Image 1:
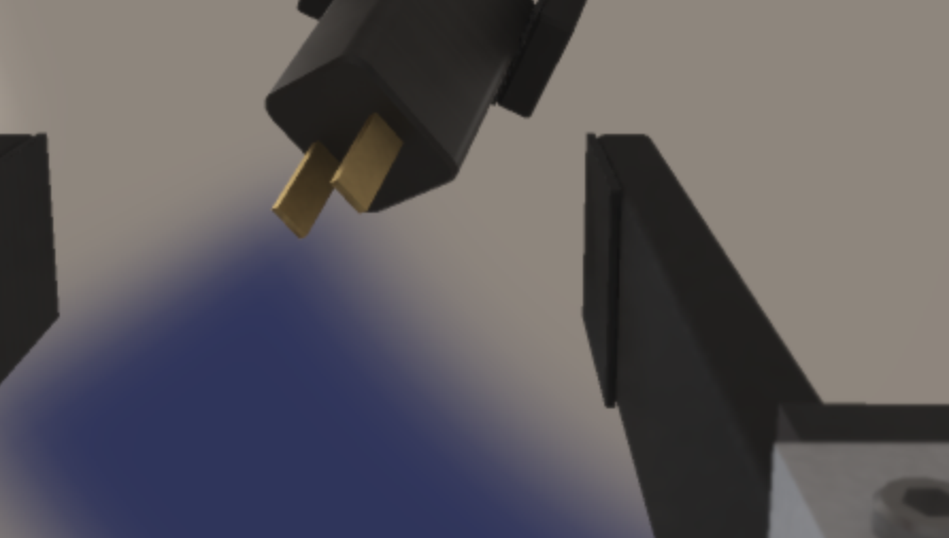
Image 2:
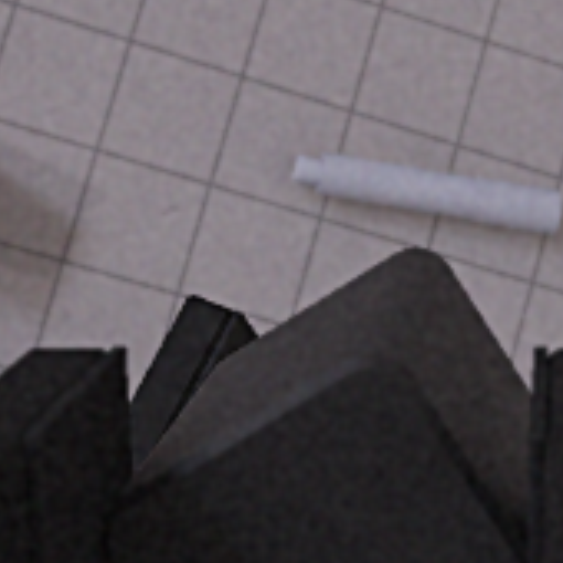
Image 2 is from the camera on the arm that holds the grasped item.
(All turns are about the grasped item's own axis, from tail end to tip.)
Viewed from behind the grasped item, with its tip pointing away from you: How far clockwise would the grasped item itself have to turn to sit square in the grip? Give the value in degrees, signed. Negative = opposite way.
+32
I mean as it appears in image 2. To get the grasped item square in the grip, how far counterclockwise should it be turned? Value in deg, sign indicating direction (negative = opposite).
-32
